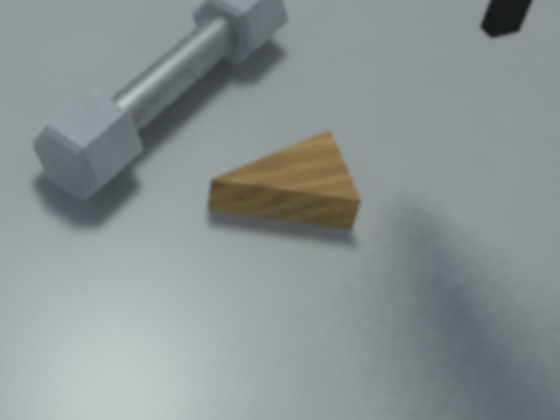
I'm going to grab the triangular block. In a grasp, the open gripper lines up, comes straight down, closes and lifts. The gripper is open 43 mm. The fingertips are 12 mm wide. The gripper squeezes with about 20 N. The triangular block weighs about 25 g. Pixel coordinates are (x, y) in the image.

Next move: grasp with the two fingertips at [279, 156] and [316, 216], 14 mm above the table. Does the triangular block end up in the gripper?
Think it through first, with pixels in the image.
Way in: clear.
The fingers overlap it by 10 mm from their tips.
Width at the pads: 36 mm
Once gripped, the pads press on it about 20° from head-on.
Weight: about 25 g
Center of mass: [297, 184], 2 mm horizontally from the middle of where it's gripped
The pads can hold that.
Answer: Yes
